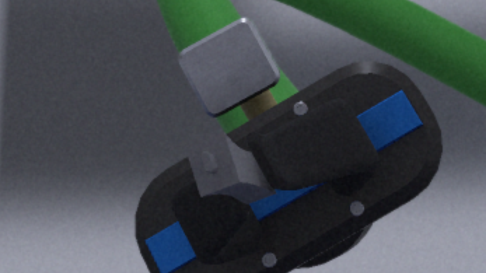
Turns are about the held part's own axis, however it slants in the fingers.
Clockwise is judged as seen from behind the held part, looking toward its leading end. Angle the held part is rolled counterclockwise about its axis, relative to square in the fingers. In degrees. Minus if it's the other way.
10

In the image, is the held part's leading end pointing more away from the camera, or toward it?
Toward

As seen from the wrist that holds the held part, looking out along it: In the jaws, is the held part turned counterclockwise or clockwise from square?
Counterclockwise

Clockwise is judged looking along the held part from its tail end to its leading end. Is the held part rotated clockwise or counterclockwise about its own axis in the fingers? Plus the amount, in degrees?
10° counterclockwise

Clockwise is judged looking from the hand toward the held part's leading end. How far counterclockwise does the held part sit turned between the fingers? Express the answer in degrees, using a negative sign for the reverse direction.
10
